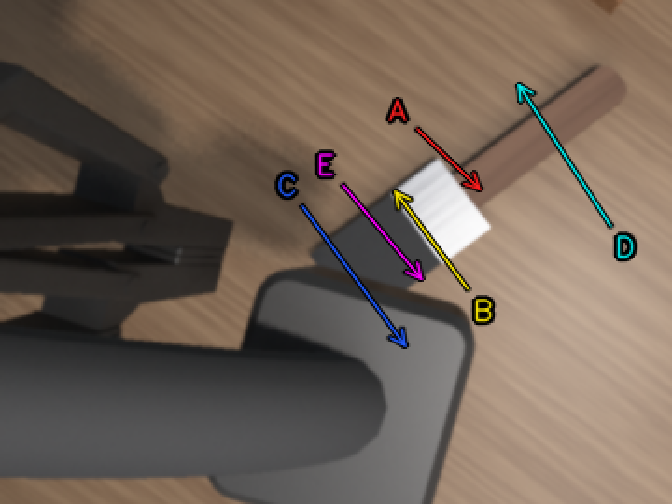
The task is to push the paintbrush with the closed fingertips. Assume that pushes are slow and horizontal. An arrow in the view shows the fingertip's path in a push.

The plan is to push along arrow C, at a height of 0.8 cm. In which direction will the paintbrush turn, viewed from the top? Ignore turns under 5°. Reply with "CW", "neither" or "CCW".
CCW
